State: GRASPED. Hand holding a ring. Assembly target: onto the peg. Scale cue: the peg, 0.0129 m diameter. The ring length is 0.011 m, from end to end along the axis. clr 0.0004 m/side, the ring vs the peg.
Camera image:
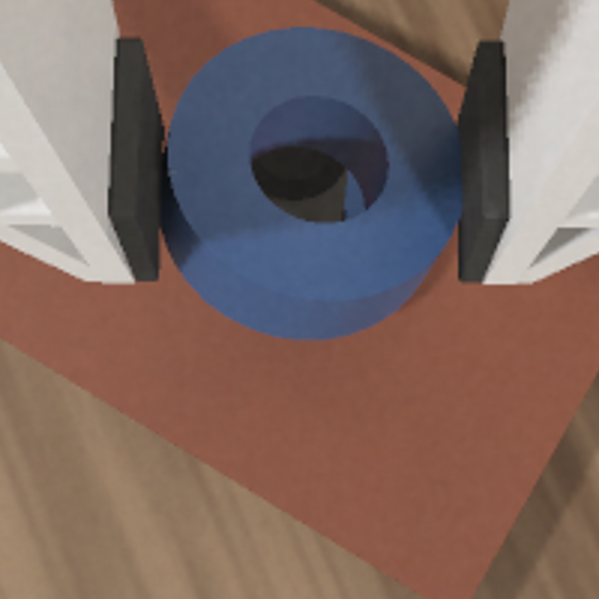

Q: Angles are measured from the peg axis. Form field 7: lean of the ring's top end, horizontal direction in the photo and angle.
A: Right, 10°
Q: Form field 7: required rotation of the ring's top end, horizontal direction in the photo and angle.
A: Left, 10°
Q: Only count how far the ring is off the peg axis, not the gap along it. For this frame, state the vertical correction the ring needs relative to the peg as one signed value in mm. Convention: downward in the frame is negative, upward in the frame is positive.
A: +10.2 mm
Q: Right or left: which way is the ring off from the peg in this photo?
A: It's off to the right.
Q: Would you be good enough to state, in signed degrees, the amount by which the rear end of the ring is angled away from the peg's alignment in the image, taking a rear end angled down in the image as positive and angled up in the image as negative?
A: -13°
